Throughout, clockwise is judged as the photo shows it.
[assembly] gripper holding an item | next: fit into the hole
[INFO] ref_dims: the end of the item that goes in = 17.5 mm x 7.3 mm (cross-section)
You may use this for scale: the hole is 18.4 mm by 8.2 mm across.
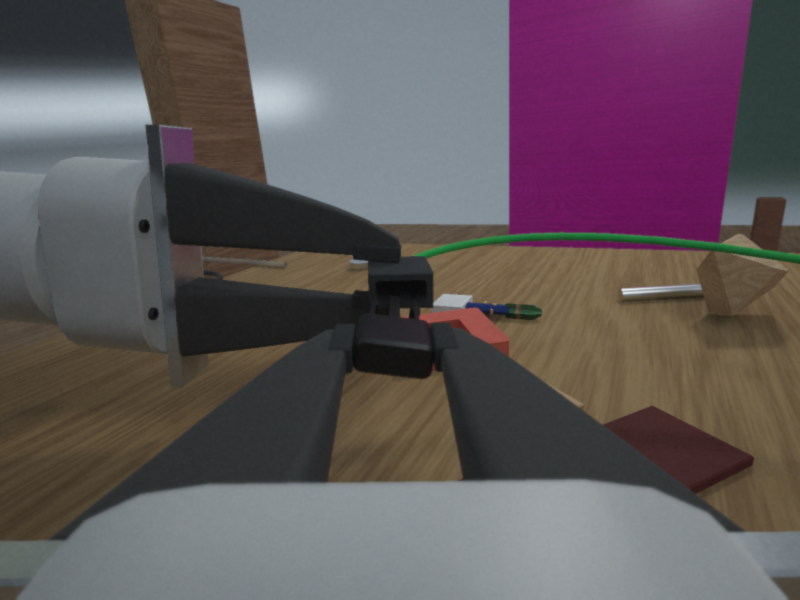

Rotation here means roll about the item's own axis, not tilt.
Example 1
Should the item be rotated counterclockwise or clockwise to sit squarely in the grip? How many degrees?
counterclockwise, 8 degrees
